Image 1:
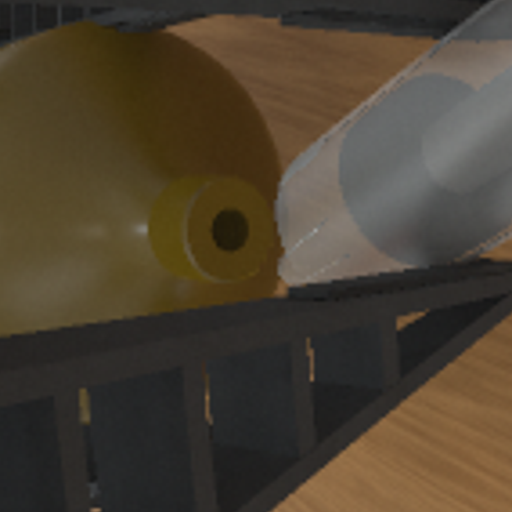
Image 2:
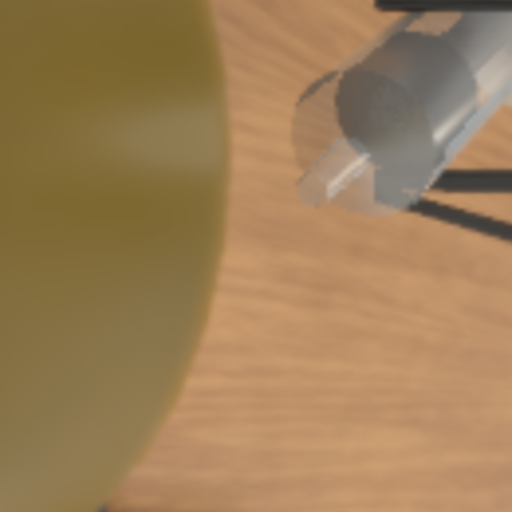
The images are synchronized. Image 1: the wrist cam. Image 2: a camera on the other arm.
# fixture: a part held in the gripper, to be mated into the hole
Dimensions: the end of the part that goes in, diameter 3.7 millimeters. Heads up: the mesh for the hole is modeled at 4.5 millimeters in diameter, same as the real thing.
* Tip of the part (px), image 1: [291, 270]
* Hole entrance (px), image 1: [230, 230]
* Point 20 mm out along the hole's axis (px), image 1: [327, 236]
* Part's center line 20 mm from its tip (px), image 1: [407, 188]
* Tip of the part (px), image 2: [311, 190]
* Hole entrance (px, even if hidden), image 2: [158, 158]
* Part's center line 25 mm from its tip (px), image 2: [412, 97]
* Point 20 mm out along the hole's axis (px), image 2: [282, 158]
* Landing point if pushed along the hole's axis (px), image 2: [196, 196]
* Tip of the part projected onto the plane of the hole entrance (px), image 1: [202, 260]

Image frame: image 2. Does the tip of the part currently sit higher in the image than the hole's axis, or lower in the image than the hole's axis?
Lower

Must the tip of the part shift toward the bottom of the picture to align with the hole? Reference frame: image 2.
No

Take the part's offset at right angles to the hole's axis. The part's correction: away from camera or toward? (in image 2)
Away from the camera.

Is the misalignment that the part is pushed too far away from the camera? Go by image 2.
No

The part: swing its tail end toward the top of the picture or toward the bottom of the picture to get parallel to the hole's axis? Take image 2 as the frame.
Down

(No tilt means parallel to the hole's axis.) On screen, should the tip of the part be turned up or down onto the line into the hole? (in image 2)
up

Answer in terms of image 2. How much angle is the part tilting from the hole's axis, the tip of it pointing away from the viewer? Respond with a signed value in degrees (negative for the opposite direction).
-0.4
